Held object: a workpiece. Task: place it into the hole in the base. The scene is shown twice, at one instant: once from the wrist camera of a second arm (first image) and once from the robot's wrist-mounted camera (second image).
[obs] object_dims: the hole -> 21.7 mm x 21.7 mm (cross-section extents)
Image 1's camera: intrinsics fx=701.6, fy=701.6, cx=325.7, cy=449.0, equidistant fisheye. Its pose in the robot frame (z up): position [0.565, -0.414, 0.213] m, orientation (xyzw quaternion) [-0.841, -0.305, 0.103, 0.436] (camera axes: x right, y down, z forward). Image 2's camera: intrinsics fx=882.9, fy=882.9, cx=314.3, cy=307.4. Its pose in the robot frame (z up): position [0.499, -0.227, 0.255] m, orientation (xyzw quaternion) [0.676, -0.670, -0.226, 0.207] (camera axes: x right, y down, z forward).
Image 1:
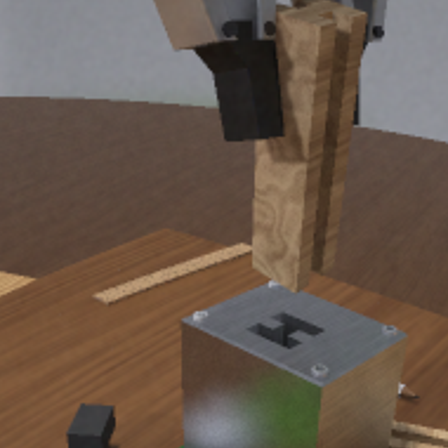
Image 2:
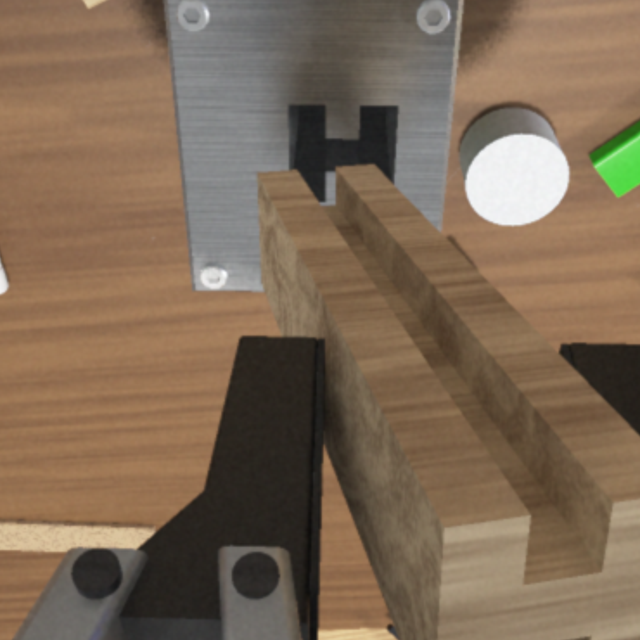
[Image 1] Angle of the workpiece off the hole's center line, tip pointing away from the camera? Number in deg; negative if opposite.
17.1
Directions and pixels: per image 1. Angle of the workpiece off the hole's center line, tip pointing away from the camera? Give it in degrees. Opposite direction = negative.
17.1
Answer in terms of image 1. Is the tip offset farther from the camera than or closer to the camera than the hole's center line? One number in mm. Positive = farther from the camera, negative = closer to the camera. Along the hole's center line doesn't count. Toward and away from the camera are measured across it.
5.1
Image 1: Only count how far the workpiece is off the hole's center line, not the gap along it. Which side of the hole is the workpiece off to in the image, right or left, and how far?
Right, 0.9 mm
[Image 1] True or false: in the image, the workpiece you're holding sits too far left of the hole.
False
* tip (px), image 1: [293, 266]
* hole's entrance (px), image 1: [285, 329]
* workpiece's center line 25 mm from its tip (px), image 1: [297, 211]
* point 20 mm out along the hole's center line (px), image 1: [289, 281]
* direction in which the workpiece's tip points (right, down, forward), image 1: [-0.09, 0.58, 0.81]
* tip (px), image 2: [316, 224]
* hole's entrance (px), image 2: [342, 155]
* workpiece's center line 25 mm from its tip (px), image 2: [349, 276]
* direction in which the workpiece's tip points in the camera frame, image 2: [-0.20, -0.41, 0.89]
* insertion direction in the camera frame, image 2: [0.03, -0.58, 0.81]
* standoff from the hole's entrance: 23.7 mm
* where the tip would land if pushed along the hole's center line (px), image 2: [319, 166]
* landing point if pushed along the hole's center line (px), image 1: [288, 323]
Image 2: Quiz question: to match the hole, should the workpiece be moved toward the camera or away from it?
Toward it
